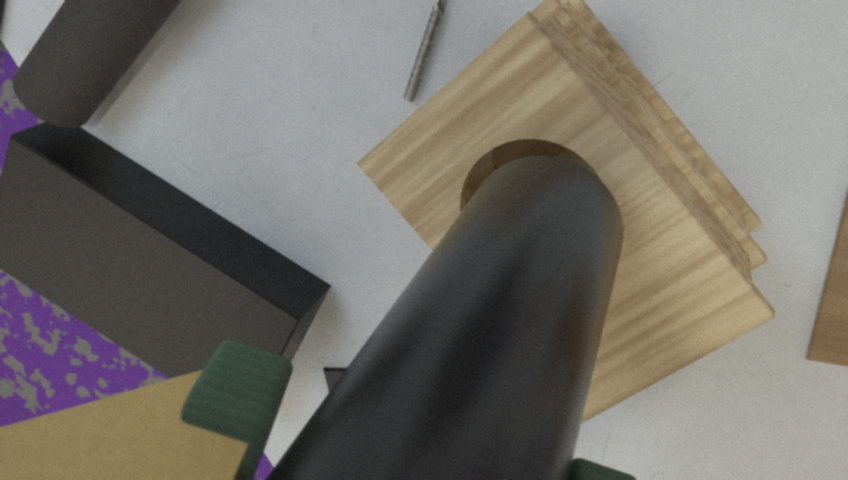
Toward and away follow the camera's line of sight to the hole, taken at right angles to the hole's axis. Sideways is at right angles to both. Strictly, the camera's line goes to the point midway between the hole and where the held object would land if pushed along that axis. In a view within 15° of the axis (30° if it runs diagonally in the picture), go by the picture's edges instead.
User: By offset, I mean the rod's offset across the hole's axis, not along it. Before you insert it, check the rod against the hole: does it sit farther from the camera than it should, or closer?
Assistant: Closer
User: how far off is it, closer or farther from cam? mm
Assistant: closer, 2.9 mm
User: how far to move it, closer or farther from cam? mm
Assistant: farther, 2.9 mm
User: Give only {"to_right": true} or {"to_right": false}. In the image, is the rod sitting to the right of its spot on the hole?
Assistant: {"to_right": true}
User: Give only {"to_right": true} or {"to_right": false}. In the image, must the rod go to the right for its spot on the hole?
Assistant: {"to_right": false}
